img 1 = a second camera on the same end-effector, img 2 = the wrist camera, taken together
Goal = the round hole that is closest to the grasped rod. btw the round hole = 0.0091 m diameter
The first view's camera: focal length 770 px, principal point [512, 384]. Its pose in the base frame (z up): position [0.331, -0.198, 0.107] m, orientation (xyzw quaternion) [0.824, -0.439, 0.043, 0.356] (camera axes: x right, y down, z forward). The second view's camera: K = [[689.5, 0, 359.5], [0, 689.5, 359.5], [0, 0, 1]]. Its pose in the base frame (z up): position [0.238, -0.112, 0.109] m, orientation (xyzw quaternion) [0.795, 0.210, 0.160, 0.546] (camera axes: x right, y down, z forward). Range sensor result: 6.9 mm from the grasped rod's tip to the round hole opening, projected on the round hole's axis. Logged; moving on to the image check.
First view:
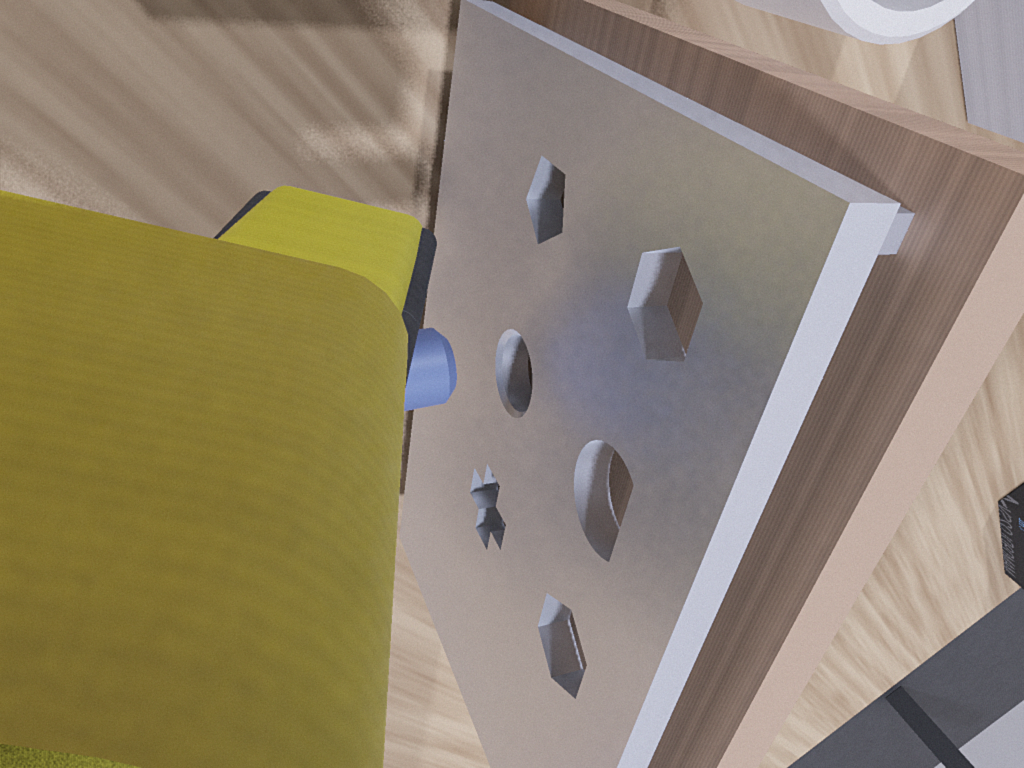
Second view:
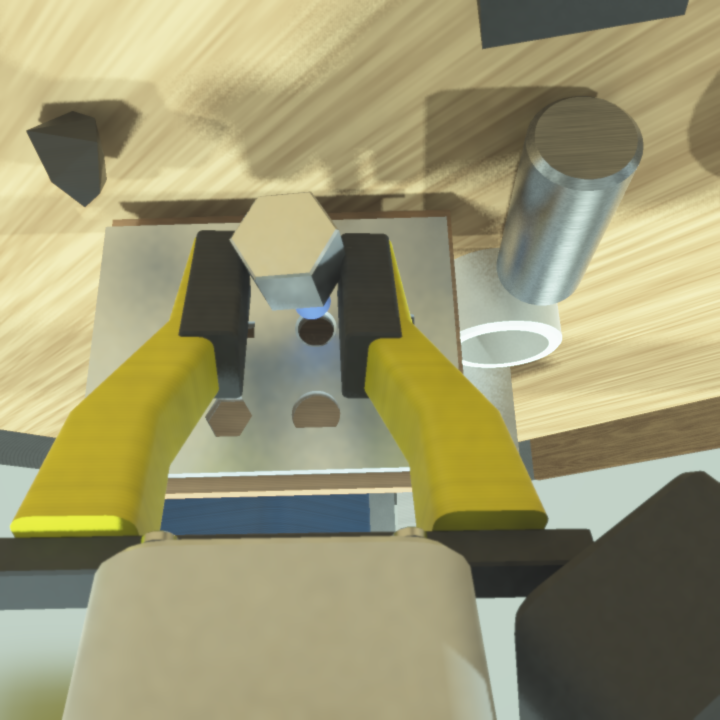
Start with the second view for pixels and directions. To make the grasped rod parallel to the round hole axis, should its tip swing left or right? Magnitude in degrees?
left, 6°
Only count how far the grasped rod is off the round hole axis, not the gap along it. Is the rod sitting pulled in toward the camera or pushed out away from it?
Pushed out away from the camera, 3.1 mm.
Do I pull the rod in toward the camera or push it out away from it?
Pull it in toward the camera, 3.1 mm.
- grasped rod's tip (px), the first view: [447, 363]
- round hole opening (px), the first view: [512, 373]
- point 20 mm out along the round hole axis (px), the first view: [340, 388]
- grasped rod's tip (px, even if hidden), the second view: [313, 304]
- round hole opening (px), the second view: [315, 327]
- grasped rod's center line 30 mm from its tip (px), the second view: [286, 241]
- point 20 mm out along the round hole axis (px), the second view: [309, 292]
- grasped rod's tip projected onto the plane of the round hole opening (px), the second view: [315, 316]
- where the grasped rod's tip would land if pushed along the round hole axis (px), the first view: [502, 359]
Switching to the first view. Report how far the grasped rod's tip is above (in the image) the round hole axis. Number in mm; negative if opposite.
+1.8
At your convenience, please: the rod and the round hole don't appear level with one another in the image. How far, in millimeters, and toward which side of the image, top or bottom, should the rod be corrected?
Toward the bottom, 1.8 mm
